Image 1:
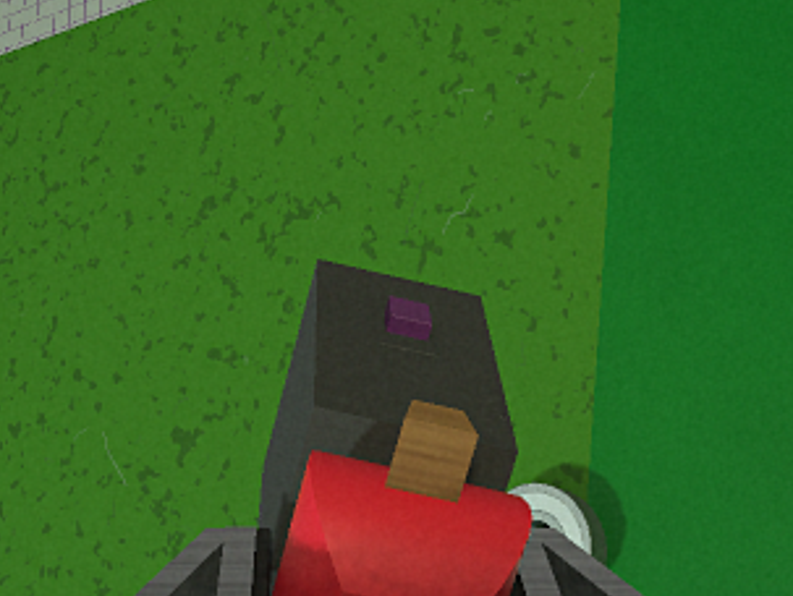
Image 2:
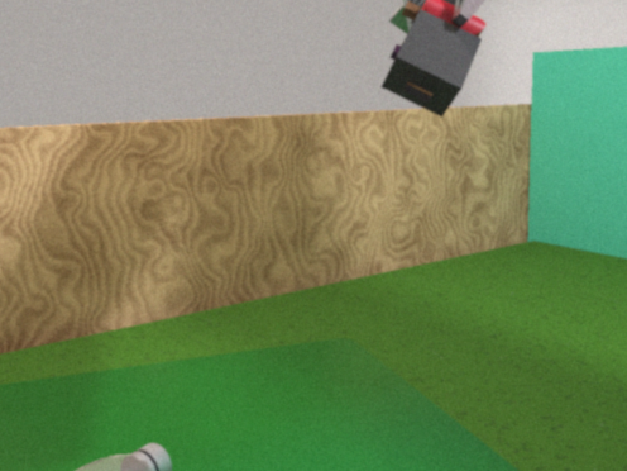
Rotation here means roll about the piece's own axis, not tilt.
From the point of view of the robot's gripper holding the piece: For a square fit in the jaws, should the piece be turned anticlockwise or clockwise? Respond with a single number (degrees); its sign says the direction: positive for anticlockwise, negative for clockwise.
13
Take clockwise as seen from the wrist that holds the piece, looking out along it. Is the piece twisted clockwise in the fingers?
yes
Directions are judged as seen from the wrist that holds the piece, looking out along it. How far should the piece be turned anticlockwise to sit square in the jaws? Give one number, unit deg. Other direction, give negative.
13
